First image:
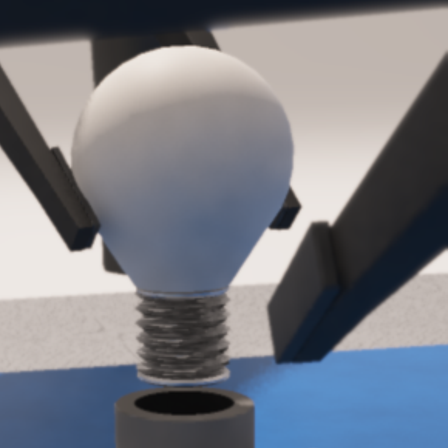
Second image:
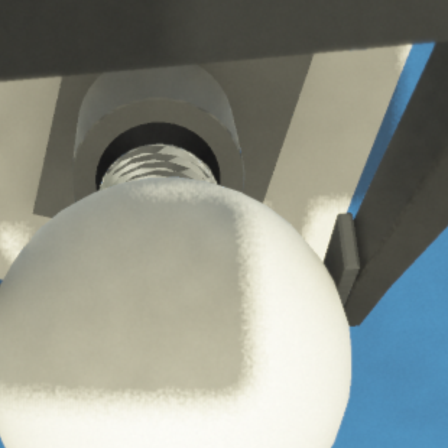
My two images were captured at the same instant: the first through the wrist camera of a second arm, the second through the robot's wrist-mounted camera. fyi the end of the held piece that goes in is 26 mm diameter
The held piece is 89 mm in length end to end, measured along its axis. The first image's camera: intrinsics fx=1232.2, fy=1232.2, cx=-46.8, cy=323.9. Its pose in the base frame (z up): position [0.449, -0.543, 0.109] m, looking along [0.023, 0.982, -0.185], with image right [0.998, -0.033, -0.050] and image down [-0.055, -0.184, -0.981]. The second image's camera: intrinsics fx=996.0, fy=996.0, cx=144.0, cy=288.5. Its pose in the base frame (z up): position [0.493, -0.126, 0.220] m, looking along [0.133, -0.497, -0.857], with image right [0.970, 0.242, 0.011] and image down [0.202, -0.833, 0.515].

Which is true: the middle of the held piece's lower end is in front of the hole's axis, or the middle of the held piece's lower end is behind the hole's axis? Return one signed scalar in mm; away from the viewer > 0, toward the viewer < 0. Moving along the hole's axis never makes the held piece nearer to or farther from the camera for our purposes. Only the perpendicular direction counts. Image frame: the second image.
0
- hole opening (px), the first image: (183, 402)
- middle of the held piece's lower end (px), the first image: (183, 377)
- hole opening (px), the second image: (158, 181)
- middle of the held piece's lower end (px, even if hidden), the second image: (157, 197)
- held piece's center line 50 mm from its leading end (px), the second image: (165, 325)
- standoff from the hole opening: 7 mm
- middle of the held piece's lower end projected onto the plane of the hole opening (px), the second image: (156, 182)
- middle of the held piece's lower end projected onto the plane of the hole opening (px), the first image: (183, 402)
